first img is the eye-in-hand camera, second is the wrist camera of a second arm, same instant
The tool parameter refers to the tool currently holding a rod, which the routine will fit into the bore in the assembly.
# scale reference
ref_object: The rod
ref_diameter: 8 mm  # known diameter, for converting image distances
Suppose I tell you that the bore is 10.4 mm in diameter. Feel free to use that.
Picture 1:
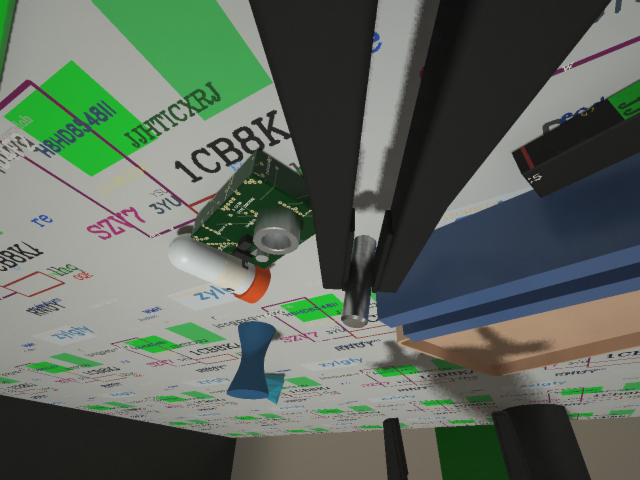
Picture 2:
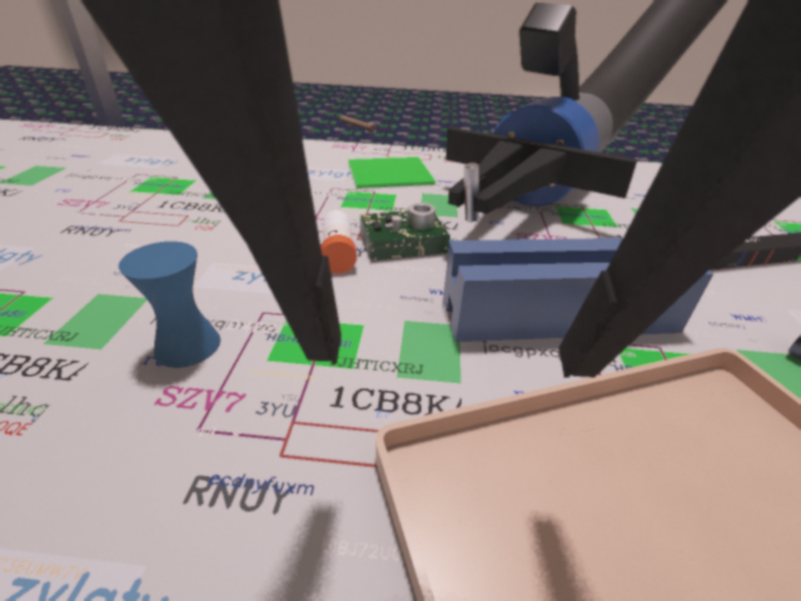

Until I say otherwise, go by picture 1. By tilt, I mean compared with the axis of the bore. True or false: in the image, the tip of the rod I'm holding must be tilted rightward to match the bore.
False
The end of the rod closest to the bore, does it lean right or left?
It leans right.
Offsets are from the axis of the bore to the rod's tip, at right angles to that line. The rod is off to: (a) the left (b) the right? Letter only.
b
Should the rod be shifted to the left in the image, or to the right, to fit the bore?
It should be shifted to the left.
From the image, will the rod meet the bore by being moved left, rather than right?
Yes
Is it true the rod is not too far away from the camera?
Yes
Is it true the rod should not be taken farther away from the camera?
No
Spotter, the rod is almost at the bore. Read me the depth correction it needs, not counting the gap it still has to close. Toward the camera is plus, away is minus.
-3.7 mm
